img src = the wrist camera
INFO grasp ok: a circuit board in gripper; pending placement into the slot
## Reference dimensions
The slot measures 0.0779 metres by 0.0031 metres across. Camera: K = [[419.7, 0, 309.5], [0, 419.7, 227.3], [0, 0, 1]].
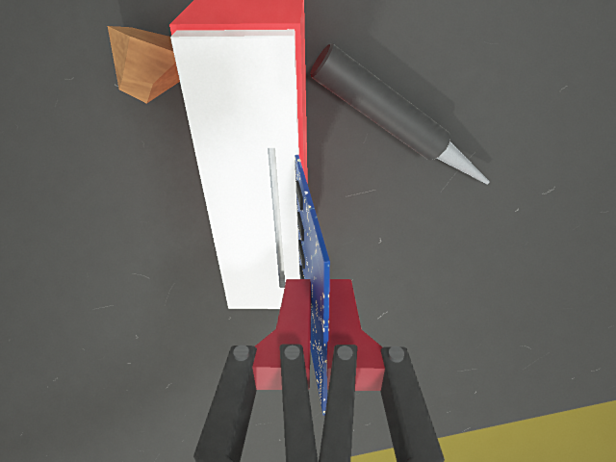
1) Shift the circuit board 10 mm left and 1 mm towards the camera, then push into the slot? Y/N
No. Tilt the circuit board's rear end 10° left and 4° away from the camera, pivoting on its leading end. Then make that move, and slide it straight in.
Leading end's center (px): [299, 234]
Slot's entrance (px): [277, 227]
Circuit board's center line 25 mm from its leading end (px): [308, 273]
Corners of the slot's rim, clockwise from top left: [267, 148], [275, 148], [285, 287], [279, 287]
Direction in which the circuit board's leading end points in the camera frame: [-0.15, -0.60, 0.79]
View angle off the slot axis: 40°
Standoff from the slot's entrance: 2 mm
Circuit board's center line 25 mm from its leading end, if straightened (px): [297, 276]
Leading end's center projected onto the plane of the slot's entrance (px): [299, 230]
